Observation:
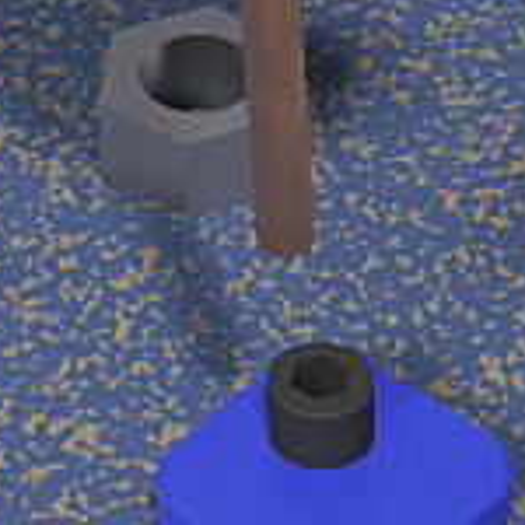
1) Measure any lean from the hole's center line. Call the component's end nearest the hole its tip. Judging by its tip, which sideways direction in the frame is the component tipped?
Right
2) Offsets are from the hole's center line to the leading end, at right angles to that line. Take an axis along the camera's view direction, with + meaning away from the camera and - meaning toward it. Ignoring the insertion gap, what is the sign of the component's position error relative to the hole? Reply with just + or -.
-
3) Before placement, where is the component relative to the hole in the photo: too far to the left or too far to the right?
It's too far to the left.
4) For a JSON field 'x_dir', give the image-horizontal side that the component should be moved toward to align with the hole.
right
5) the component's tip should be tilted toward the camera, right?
no
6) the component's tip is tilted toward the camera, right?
yes
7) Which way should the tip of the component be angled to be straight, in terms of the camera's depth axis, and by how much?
Away from the camera, 6°
